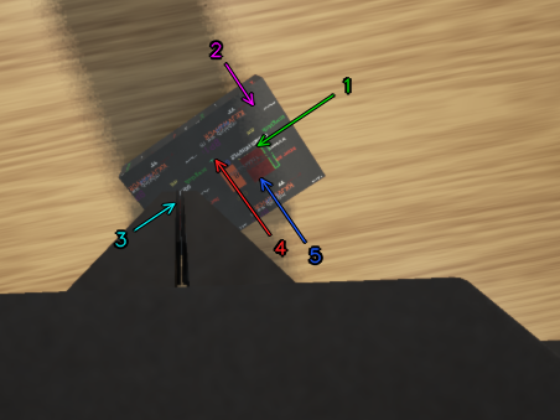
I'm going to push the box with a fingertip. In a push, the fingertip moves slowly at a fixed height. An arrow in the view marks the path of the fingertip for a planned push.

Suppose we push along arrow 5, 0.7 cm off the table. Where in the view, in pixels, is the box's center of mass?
(221, 170)

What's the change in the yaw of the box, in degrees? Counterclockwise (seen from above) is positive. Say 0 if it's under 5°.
13
